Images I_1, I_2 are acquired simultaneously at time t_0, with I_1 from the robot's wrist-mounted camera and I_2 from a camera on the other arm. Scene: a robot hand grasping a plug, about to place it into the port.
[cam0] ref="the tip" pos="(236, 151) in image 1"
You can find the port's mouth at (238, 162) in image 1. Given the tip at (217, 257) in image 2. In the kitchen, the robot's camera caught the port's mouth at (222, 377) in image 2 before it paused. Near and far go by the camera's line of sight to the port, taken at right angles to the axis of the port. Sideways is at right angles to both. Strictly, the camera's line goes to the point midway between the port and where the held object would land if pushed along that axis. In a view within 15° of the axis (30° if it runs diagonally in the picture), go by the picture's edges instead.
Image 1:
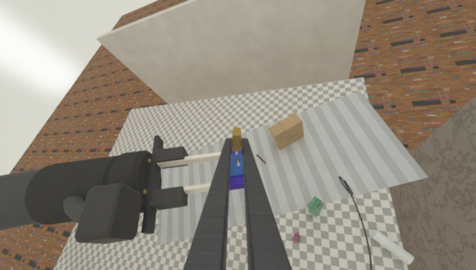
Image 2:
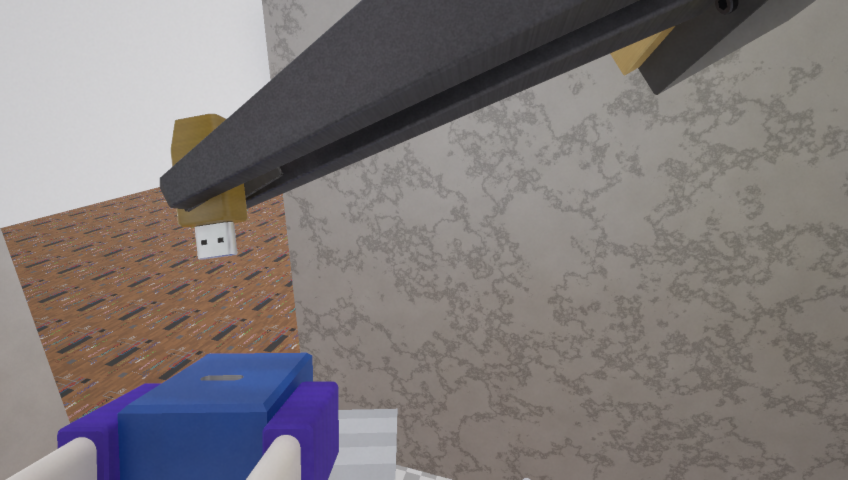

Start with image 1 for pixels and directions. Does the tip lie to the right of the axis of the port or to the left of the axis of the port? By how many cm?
0.02 cm left
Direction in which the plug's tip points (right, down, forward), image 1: [-0.01, 0.65, 0.76]
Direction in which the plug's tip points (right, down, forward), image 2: [0.13, 0.99, -0.04]
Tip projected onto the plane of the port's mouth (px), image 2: (221, 378)

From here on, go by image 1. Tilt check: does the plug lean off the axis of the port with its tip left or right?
Left
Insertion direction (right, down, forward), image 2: [0.01, 1.00, 0.04]
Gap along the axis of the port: 2.53 cm
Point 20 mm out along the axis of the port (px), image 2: (219, 282)

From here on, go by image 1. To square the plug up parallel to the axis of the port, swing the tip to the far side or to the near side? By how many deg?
7° to the far side

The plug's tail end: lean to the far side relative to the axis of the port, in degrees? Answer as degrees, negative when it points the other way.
7
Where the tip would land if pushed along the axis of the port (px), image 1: (238, 162)

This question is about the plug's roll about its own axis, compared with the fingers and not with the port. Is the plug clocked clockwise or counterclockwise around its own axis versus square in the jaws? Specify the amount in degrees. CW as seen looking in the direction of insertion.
0°

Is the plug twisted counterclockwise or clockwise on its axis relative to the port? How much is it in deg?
8° clockwise

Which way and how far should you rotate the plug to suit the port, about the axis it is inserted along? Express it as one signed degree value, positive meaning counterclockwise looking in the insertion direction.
+8°
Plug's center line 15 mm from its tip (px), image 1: (236, 141)
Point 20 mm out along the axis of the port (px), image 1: (237, 153)
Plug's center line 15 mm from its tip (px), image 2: (210, 185)

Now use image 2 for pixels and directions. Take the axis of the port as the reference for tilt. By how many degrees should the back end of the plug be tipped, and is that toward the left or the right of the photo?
4°, toward the right.
